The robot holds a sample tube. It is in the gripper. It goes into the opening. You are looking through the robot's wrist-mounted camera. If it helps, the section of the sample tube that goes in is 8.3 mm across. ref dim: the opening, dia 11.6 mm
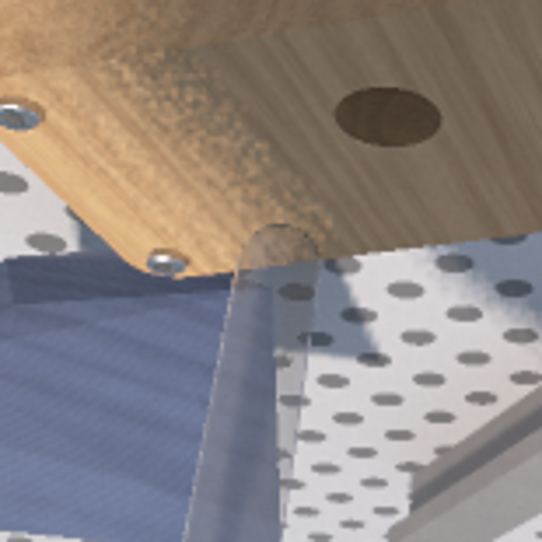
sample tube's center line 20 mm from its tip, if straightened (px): (260, 421)
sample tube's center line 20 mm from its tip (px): (255, 407)
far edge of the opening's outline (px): (384, 146)
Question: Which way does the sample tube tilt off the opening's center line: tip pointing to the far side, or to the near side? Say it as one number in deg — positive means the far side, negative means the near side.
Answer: 8
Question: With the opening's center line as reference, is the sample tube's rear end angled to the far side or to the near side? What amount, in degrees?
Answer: 8 degrees to the near side
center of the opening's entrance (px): (388, 117)
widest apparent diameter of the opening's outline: 108 px
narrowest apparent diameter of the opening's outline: 59 px
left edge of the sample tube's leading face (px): (265, 230)
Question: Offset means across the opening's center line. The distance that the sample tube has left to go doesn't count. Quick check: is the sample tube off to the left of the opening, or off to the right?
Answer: It's off to the left.
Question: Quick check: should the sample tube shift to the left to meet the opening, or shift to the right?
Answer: It should shift to the right.
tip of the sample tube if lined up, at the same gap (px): (377, 239)
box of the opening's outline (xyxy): [334, 87, 441, 146]
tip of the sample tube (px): (284, 232)
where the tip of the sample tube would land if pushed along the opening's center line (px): (300, 110)
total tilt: 8 degrees
